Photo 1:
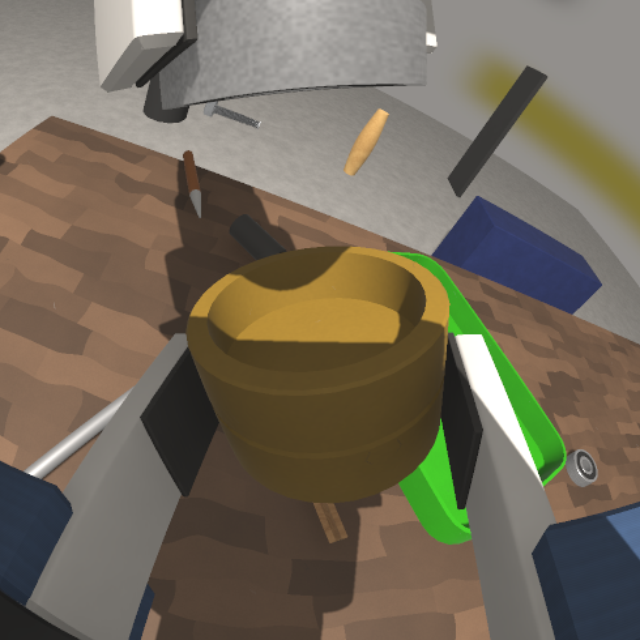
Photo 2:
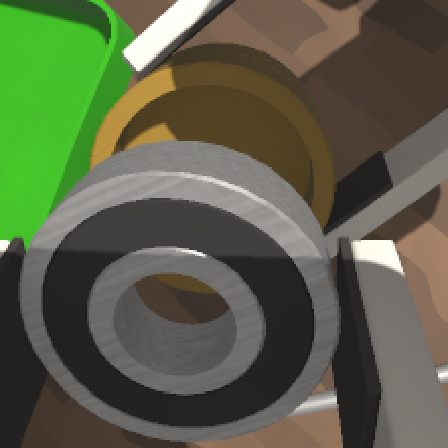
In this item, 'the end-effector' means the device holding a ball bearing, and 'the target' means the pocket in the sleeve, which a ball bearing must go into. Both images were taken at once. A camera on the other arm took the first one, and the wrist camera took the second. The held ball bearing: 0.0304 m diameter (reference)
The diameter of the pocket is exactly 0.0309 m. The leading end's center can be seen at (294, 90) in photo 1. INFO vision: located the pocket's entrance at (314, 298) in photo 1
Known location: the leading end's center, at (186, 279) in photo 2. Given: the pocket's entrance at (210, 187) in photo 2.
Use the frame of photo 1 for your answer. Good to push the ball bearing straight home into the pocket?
Yes. It's lined up and straight, so push it straight in.
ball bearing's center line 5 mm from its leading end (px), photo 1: (292, 49)
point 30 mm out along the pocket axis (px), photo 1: (293, 70)
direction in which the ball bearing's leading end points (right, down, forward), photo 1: [0.02, 0.89, 0.46]
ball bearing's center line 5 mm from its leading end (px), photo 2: (180, 303)
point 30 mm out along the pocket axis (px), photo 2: (183, 290)
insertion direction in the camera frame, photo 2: [-0.04, -0.31, 0.95]
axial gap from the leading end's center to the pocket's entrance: 28 mm
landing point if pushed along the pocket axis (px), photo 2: (209, 187)
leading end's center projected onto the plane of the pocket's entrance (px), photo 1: (314, 297)

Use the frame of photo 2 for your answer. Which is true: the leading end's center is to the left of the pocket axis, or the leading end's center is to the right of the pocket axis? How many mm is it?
0 mm
